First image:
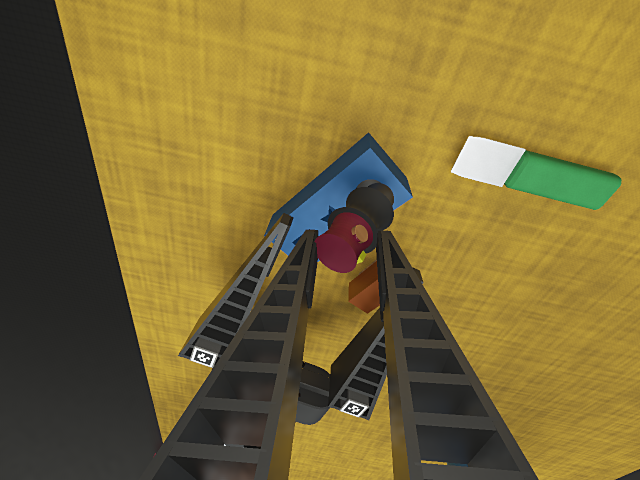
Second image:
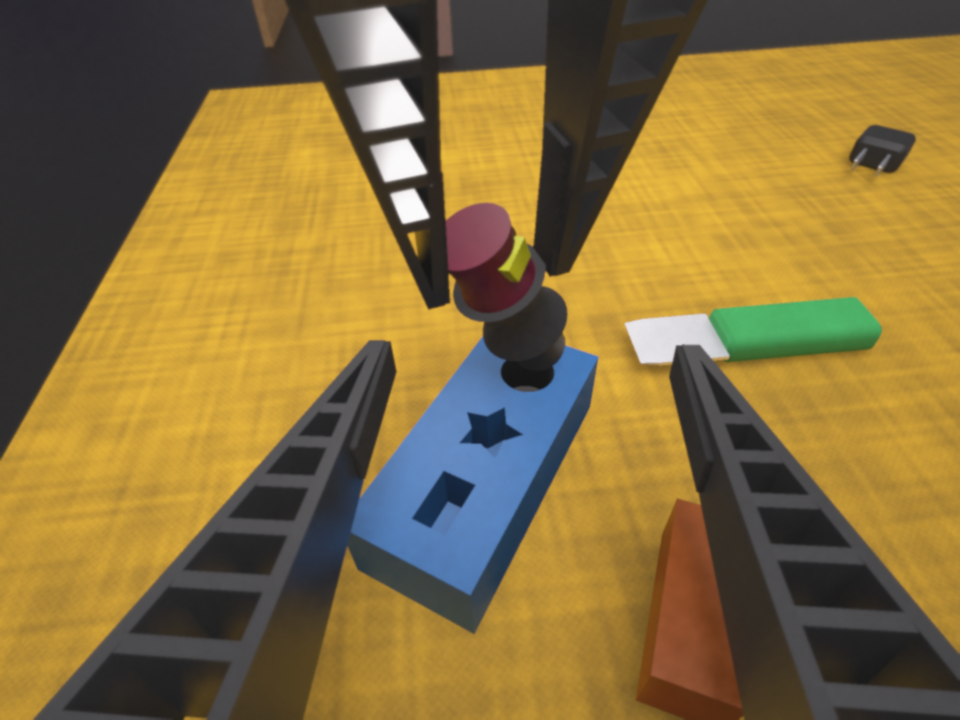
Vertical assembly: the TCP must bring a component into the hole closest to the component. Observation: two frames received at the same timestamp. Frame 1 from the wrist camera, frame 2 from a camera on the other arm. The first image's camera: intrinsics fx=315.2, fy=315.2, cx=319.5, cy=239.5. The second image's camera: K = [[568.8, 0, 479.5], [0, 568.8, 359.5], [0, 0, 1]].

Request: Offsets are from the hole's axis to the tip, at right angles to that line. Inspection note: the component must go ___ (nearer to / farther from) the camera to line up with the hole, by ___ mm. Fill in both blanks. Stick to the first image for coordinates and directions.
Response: Farther from, 1 mm
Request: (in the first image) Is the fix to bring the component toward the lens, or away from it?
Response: Away from the lens, 1 mm.
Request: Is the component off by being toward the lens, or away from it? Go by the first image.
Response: Toward the lens, 1 mm.
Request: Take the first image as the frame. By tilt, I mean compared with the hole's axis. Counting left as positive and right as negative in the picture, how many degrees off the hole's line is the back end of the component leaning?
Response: 25°
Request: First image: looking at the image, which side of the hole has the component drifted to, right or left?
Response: right
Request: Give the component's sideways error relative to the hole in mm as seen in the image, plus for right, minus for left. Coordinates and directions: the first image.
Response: +6 mm
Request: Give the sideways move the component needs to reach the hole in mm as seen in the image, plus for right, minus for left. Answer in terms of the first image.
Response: -6 mm
